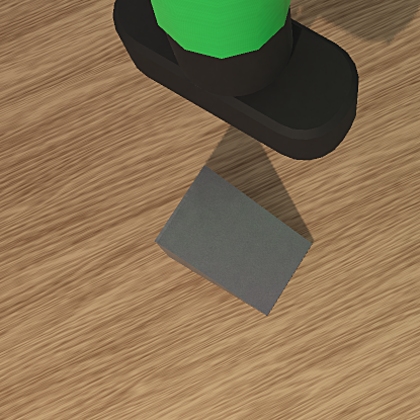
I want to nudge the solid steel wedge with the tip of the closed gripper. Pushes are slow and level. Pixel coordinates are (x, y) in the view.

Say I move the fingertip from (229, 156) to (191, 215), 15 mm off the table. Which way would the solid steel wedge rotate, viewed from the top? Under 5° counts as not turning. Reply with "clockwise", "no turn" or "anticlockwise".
anticlockwise
